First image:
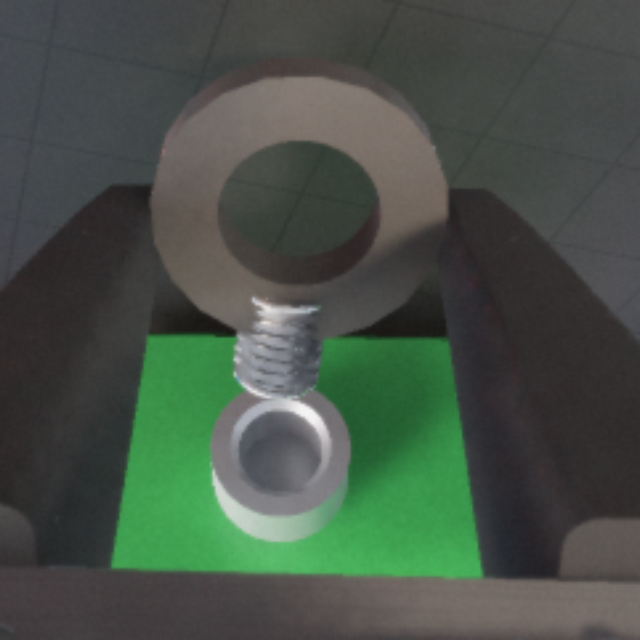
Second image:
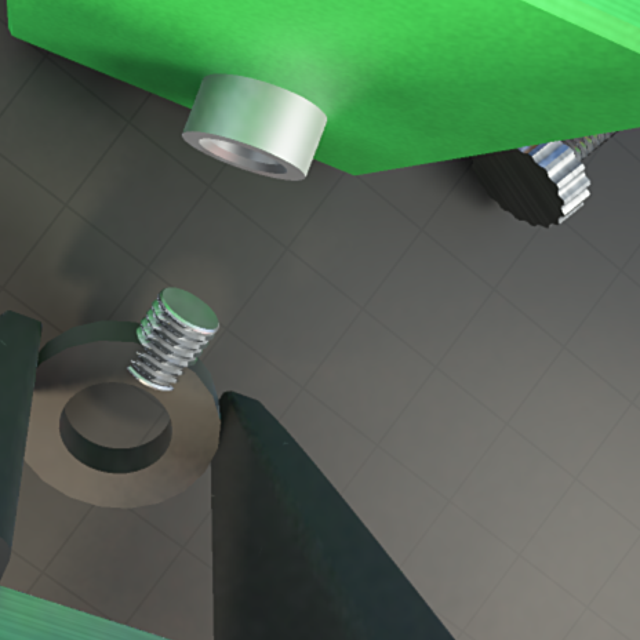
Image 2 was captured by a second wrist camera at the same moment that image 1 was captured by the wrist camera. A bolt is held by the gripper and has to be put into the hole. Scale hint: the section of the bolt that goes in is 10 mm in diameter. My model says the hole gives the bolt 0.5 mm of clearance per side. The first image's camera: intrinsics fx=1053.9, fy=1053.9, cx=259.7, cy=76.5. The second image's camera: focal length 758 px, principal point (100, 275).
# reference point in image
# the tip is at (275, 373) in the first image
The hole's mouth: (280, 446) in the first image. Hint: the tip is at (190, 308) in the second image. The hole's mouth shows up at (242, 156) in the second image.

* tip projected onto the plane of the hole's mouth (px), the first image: (277, 458)
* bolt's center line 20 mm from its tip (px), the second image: (123, 407)
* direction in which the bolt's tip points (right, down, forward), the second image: [0.46, -0.77, -0.43]
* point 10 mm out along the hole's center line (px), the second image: (217, 222)

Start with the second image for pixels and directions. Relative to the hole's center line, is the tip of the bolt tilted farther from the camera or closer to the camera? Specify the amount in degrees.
24° closer

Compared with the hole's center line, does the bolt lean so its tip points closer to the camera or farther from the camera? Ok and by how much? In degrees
24° closer
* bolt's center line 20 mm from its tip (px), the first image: (296, 218)

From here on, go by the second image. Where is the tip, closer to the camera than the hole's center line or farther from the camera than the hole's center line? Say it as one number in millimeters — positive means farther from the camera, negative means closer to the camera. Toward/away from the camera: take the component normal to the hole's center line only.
-1.6

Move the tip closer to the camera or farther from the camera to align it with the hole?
farther
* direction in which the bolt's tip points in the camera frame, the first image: [-0.10, 0.93, 0.35]
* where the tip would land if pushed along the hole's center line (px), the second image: (248, 156)

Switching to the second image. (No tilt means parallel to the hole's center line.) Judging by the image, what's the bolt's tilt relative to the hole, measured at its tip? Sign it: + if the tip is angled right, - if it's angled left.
12°
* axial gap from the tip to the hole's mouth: 22.7 mm

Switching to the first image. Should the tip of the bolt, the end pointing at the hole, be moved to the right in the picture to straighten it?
Yes

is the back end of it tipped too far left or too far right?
right
